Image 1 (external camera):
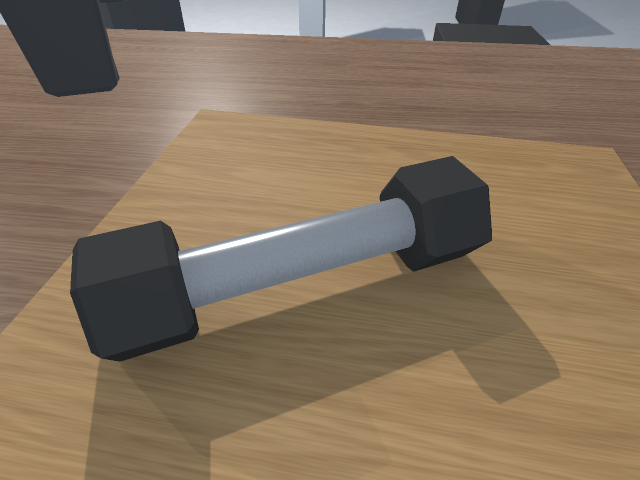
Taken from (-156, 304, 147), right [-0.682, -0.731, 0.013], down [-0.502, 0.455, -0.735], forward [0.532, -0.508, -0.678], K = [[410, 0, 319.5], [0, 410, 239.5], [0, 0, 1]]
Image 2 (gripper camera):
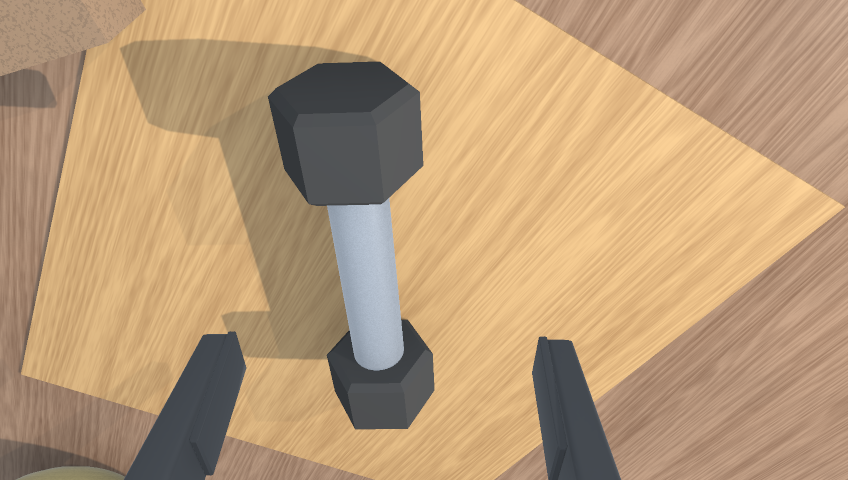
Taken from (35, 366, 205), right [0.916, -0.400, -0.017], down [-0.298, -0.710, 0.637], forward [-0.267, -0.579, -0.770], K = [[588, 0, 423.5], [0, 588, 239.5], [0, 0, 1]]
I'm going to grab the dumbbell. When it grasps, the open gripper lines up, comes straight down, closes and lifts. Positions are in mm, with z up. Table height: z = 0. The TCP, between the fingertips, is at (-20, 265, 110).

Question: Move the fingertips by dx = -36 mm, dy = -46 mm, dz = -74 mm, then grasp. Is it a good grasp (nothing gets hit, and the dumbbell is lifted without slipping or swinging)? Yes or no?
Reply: No

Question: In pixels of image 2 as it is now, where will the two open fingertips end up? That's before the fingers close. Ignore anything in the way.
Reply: (281, 298) and (460, 301)

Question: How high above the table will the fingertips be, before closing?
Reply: 37 mm

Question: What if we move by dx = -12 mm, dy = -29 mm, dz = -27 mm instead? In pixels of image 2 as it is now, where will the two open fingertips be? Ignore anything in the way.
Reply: (285, 348) and (514, 351)

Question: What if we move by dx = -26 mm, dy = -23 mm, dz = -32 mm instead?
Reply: (242, 334) and (465, 338)

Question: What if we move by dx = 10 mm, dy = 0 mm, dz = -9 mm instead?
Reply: (282, 311) and (566, 316)

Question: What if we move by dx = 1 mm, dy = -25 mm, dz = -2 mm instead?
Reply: (297, 396) and (562, 401)
